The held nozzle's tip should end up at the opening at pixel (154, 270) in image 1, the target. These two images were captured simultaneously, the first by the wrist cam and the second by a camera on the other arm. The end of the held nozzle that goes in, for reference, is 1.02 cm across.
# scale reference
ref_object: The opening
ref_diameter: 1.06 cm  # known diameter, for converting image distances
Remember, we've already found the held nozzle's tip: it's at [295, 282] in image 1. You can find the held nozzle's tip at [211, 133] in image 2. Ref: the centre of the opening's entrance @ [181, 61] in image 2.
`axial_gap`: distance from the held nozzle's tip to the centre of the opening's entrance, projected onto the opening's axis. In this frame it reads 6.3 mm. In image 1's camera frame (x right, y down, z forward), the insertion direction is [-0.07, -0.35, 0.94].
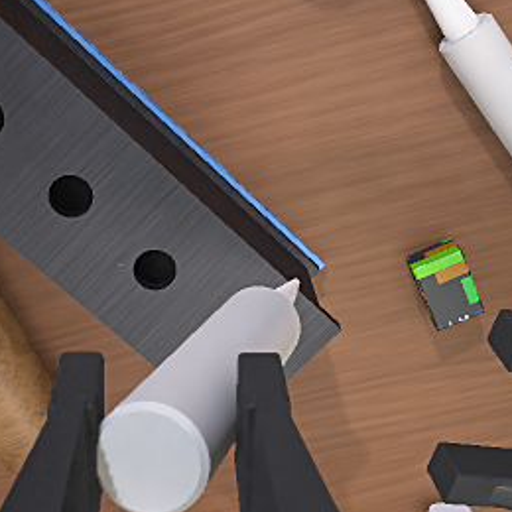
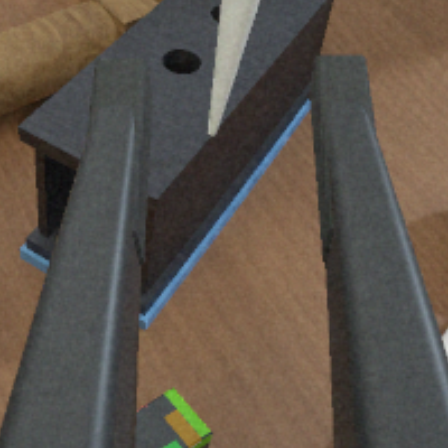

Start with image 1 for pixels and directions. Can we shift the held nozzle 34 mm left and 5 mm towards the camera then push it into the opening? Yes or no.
No. Tilt the held nozzle's tail end 14° right and 11° away from the camera, pivoting on its leading end. Then make that move, and push it straight in.
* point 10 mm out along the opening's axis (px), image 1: [154, 284]
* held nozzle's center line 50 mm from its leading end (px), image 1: [254, 333]
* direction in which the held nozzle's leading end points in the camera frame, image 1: [0.20, -0.19, 0.96]
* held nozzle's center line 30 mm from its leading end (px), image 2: [237, 12]
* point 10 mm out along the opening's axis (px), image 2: [185, 31]
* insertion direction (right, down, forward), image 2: [-0.11, 0.77, 0.63]
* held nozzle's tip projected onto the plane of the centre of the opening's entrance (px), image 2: [208, 152]
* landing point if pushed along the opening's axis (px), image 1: [293, 273]
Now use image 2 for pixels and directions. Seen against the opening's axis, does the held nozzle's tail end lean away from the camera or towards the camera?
away
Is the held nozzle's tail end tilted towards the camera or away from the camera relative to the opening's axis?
away
